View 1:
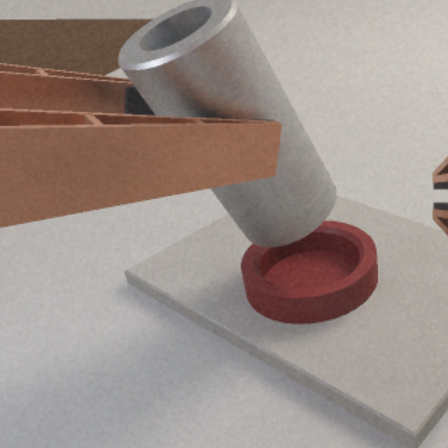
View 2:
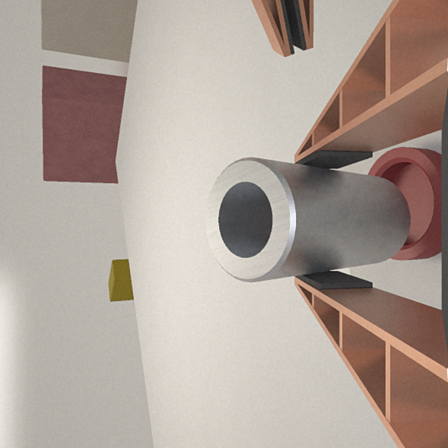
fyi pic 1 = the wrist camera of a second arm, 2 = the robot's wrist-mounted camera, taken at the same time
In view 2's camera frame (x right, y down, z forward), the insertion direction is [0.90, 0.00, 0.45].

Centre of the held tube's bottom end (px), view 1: (289, 207)
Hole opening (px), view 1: (309, 255)
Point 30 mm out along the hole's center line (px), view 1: (300, 187)
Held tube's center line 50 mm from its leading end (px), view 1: (223, 104)
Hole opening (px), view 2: (397, 203)
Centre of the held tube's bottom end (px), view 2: (368, 219)
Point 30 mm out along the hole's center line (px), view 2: (345, 202)
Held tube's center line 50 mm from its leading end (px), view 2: (299, 219)
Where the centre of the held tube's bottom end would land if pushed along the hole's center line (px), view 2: (400, 219)
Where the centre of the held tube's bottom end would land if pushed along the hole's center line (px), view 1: (295, 249)

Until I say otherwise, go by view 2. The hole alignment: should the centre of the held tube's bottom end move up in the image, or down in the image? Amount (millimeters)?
Up, 7.4 mm

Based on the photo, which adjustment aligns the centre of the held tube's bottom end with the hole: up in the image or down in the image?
Up

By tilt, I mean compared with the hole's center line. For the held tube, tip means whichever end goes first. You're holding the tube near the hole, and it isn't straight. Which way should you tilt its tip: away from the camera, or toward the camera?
toward

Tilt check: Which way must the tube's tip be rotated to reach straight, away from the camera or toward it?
The tip must be rotated 21° toward the camera.

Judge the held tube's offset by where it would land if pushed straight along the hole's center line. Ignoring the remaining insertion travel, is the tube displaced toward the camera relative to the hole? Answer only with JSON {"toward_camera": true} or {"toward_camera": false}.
{"toward_camera": true}

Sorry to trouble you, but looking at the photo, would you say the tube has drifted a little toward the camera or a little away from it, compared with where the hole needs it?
toward

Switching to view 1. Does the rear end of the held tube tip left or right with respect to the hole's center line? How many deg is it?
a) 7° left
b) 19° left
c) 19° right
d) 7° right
b

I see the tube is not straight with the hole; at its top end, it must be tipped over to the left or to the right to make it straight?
It must be tipped to the right.
